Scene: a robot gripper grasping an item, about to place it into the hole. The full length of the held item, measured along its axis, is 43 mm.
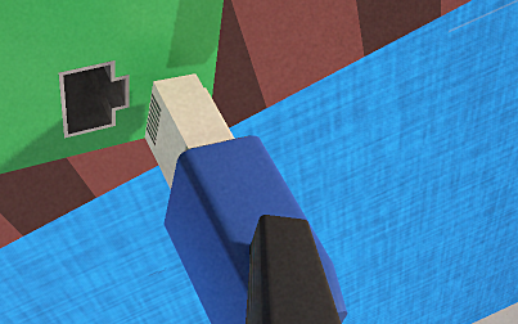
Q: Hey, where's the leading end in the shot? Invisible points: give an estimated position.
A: [168, 105]

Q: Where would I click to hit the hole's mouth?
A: [88, 100]

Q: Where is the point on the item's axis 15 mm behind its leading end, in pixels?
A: [208, 180]

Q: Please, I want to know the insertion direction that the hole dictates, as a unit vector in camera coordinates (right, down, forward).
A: [-0.37, -0.77, 0.53]

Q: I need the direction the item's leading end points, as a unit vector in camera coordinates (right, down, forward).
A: [-0.38, -0.79, 0.49]

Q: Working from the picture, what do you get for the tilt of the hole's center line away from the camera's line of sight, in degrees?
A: 47

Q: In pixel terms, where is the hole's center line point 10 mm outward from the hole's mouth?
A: [110, 148]

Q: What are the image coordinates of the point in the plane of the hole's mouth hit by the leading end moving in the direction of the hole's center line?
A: [158, 85]

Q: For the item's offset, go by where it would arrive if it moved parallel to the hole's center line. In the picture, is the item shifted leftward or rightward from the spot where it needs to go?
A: It's shifted rightward.

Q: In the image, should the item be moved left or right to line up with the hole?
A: Left

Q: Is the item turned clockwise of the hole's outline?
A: Yes.

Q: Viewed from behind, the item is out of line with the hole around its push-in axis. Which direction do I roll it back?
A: Counterclockwise

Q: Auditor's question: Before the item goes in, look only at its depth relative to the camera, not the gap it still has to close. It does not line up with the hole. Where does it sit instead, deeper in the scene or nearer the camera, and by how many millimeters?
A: Deeper in the scene, 4 mm

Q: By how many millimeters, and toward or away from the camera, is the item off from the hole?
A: 4 mm away from the camera.

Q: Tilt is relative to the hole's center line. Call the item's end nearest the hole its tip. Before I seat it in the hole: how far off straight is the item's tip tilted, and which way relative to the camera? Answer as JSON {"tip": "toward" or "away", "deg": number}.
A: {"tip": "toward", "deg": 2}

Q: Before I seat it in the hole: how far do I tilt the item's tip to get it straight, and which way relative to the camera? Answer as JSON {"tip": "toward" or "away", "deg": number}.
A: {"tip": "away", "deg": 2}

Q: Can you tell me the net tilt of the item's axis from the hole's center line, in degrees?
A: 2
